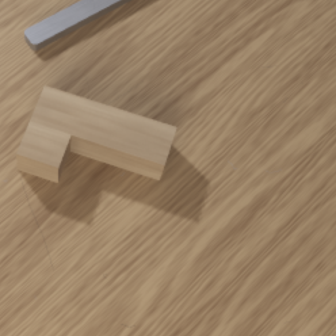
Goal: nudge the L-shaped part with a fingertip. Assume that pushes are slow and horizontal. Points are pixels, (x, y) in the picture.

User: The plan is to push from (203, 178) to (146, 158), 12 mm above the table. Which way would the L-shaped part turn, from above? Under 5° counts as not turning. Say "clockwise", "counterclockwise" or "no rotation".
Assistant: no rotation
